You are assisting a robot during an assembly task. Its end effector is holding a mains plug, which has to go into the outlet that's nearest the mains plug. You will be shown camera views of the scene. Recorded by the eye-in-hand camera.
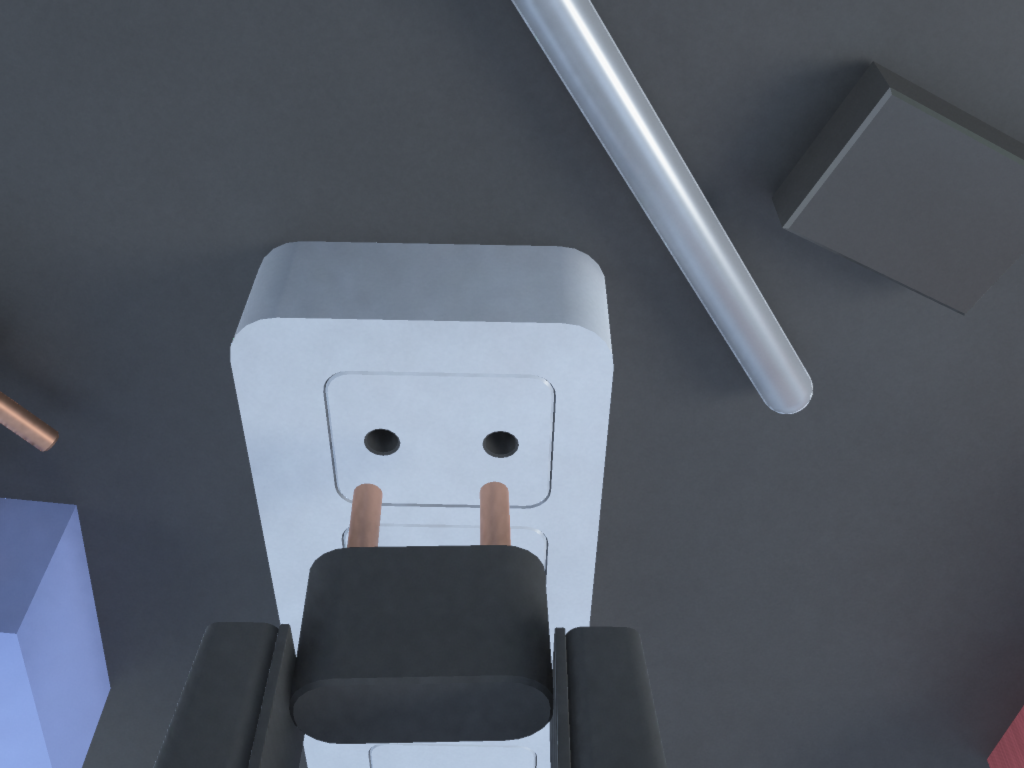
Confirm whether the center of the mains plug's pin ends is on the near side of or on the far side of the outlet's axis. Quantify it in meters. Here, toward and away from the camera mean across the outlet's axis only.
0.0008 m to the near side
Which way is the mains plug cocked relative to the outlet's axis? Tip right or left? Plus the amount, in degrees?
3° left
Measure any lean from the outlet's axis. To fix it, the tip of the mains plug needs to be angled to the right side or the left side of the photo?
It needs to be angled to the right side.
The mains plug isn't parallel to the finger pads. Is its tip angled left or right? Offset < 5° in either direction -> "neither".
neither
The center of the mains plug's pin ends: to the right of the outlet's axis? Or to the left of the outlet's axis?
Left
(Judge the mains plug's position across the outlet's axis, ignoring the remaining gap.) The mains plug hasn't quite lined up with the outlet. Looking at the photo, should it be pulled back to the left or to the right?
It should be pulled back to the right.
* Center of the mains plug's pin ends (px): [431, 490]
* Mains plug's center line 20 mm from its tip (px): [427, 593]
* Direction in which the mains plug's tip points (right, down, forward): [-0.03, -0.63, 0.78]
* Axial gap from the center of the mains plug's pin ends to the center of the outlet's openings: 0.0117 m
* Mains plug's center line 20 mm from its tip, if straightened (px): [420, 593]
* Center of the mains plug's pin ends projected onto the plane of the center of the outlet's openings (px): [436, 439]
